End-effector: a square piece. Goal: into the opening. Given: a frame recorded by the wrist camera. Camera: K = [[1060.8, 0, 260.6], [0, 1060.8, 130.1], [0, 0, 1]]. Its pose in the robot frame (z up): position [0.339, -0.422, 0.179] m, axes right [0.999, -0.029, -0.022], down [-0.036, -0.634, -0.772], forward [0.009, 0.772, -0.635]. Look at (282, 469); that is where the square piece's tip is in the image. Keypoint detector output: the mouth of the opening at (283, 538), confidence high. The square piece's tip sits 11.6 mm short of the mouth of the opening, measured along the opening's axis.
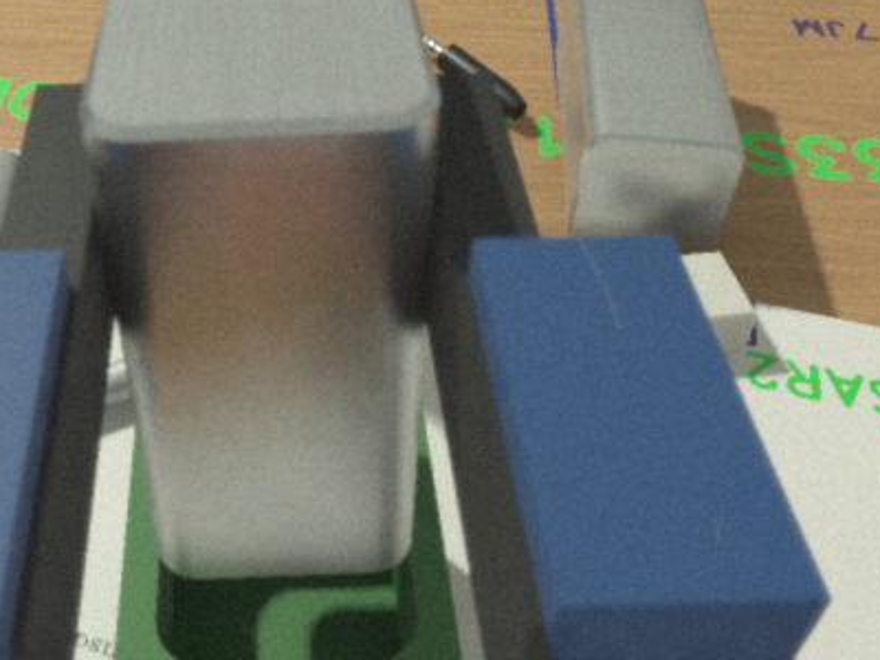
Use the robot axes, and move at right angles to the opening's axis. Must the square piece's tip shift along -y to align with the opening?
yes
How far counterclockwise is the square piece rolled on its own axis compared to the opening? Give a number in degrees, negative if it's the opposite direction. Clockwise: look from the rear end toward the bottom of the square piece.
0
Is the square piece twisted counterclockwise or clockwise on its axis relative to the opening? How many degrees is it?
0°
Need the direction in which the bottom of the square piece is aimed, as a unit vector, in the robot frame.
[0.02, -0.05, -1.00]
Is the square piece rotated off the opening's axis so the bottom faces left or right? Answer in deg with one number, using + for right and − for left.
1
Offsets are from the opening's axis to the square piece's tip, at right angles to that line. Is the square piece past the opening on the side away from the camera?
Yes
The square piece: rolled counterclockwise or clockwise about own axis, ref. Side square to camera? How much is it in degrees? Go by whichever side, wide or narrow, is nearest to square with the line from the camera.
clockwise, 1°
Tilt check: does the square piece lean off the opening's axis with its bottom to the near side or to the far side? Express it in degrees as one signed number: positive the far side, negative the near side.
-3
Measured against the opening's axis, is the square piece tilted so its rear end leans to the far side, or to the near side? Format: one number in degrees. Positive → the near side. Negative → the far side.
-3
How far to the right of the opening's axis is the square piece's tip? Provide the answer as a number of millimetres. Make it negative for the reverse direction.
0.0
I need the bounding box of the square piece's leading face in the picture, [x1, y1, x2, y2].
[164, 377, 407, 576]
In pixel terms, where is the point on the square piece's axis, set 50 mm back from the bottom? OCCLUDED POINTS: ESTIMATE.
(268, 234)
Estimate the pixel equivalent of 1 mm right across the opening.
6.2
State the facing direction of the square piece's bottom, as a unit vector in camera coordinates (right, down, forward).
[0.05, 0.80, 0.59]
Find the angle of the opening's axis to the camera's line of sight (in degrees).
30°
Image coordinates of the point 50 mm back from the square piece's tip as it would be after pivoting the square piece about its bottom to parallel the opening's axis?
(278, 247)
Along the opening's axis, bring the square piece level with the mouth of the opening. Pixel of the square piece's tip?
(282, 509)
